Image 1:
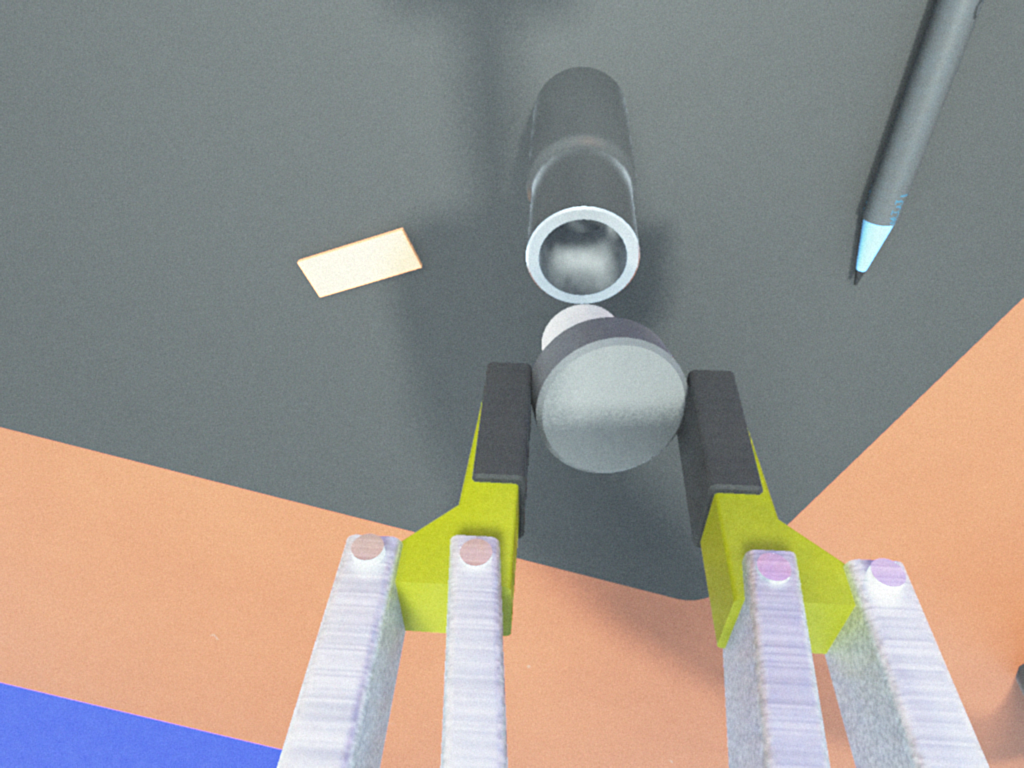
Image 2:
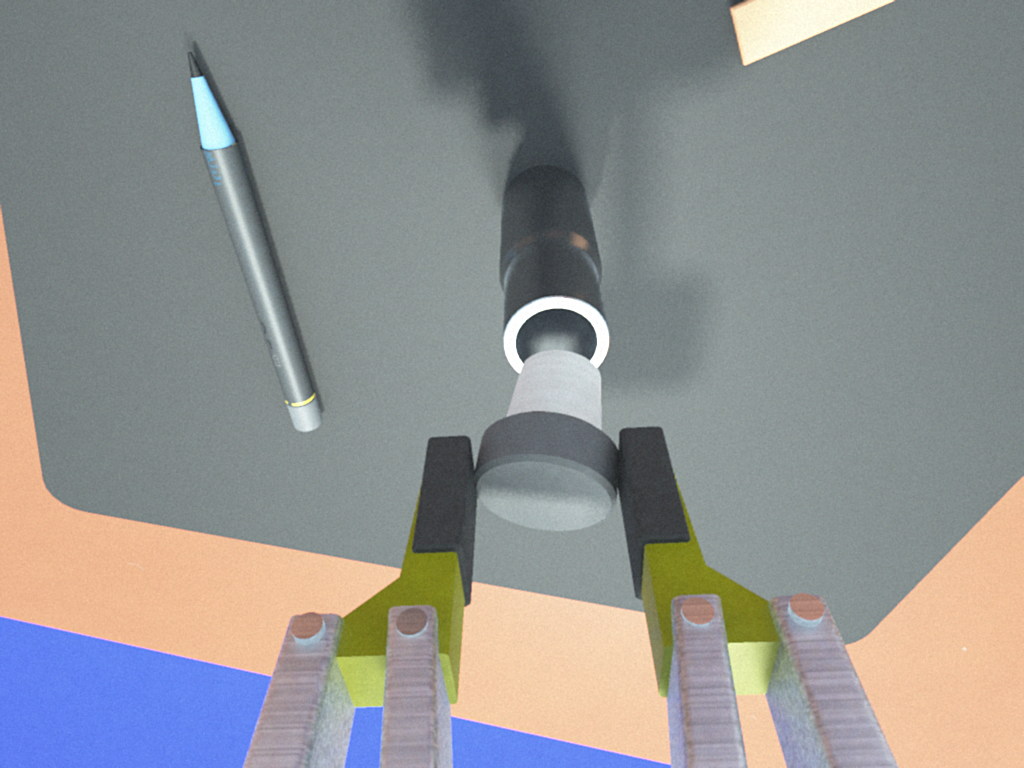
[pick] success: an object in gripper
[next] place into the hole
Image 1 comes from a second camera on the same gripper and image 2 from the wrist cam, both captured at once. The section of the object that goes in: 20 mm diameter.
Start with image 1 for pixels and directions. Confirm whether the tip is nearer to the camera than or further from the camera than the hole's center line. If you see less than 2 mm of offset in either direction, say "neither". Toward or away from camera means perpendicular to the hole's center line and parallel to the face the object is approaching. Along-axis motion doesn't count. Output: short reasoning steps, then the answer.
Image 1: tip at x=581, y=342, hole at x=582, y=258
Image 2: tip at x=560, y=376, hole at x=556, y=343
Let g be the gap along the axis, d the offset away from image 1's camera, and s the offset to the right in image 1
s ≈ -0.5 mm
In image 1 it looks 17.7 mm out along the axis: 0.53 g + 0.85 d = 17.7
In image 2 it looks 7.3 mm out along the axis: 0.55 g - 0.84 d + 0.03 s = 7.3
Solving: g = 23.1 mm, d = 6.4 mm
=> Further
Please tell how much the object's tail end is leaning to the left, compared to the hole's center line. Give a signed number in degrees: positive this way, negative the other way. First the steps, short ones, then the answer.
Tip at x=581, y=342
30 mm back along its center line: x=613, y=410
If it were straight, that would be at x=583, y=443
The difference has a component of 30.4 px to the right
At about 5.52 px/mm, that's 30.4 / 5.52 = 5.5 mm
Its tail end leans asin(5.5 / 30) = 11° that way, so its tip points to the left
=> -11
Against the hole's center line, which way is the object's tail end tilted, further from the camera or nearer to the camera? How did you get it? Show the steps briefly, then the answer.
Tip at x=581, y=342
30 mm back along its center line: x=613, y=410
If it were straight, that would be at x=583, y=443
The difference has a component of 27.5 px nearer to the camera
At about 3.85 px/mm, that's 27.5 / 3.85 = 7.1 mm
Its tail end leans asin(7.1 / 30) = 14° that way, so its tip points further from the camera
=> Nearer
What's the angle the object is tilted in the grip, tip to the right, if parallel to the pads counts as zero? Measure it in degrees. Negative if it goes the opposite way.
-9
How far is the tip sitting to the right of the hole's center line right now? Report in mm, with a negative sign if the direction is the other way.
-0.5
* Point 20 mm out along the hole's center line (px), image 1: x=583, y=309
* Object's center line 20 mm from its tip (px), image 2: x=549, y=453
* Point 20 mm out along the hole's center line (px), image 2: x=560, y=392
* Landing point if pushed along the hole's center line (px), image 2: x=555, y=321
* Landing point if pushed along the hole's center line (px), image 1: x=580, y=281
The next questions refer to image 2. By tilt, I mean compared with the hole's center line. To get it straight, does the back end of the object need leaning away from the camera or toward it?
Toward the camera
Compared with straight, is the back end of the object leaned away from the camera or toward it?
Away from the camera
